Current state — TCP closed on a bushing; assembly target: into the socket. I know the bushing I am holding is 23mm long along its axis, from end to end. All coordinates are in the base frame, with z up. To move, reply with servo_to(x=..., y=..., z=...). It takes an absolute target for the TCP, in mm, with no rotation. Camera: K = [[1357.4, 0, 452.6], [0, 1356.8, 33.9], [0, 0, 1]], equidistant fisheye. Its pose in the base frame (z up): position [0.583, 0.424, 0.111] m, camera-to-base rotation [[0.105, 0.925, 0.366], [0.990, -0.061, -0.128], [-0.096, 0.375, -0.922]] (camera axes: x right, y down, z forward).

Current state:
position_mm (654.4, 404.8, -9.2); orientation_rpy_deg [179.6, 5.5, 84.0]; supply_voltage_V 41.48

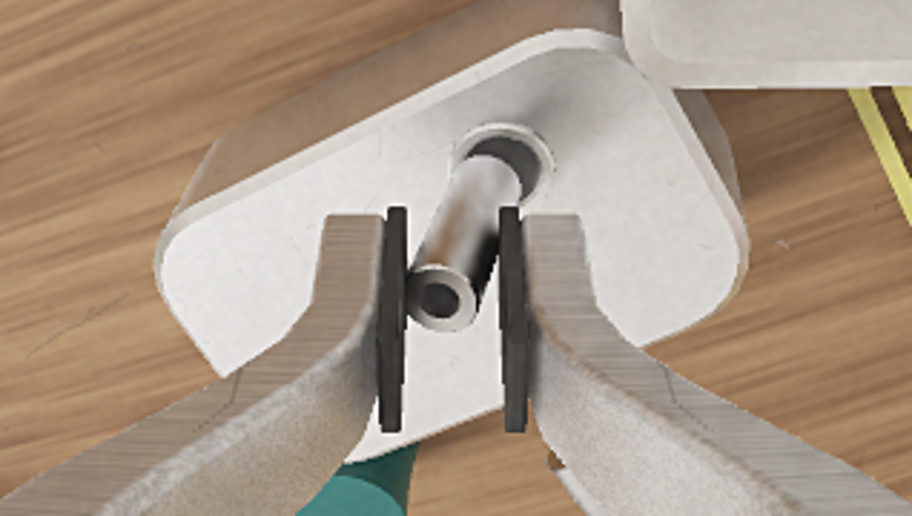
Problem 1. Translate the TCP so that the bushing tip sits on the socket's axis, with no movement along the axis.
servo_to(x=654.5, y=406.3, z=-9.2)
